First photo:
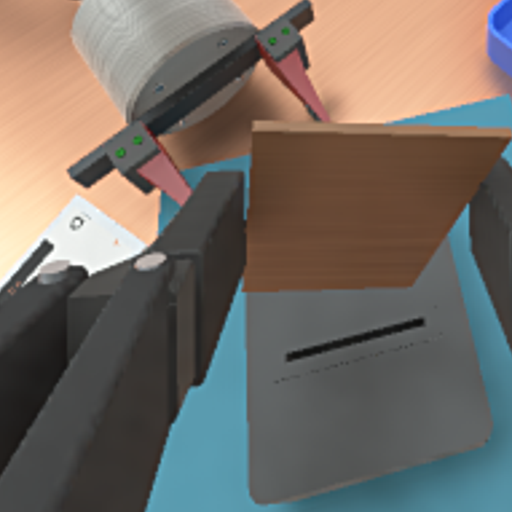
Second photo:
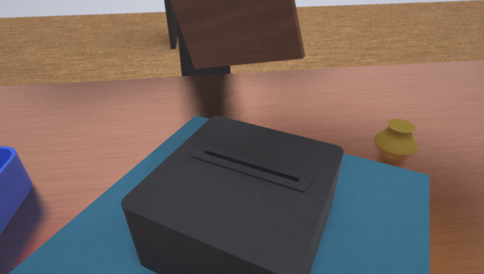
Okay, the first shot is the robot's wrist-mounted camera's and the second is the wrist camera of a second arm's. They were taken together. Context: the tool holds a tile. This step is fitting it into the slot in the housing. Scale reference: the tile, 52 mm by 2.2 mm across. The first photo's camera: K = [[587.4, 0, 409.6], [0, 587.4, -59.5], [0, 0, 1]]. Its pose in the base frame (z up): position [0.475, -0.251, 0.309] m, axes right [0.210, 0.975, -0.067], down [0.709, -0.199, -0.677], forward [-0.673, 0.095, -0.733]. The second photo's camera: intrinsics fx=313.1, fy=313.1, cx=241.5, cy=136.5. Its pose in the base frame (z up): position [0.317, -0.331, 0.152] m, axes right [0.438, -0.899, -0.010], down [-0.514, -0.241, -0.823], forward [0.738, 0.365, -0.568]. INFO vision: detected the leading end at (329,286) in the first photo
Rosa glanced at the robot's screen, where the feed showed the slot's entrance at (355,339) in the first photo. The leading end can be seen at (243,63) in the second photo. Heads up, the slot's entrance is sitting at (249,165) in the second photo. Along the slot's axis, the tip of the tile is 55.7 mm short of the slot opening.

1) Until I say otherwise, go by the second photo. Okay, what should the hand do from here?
Swing the tile's rear end 15° right and 7° towards the camera, pivoting on its leading end. Twist it 7° counterclockwise, as seen from its rear end. Shift the tile 2 mm right and 5 mm away from the camera. Then push it straight in.

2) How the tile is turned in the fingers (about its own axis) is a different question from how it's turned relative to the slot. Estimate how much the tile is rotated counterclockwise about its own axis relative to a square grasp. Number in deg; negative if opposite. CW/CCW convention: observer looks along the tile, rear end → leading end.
0
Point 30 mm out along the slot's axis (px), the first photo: (343,323)
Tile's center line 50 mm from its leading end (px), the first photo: (353,222)
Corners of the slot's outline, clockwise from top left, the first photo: (285,353), (423,316), (425,325), (285,362)
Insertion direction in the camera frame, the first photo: [0.07, 0.68, 0.73]
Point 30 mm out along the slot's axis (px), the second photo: (249,113)
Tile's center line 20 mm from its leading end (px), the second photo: (228,11)
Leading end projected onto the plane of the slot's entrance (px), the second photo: (244,171)
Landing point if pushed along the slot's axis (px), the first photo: (353,322)

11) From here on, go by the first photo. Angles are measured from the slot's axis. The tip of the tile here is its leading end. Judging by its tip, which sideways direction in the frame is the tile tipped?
Left
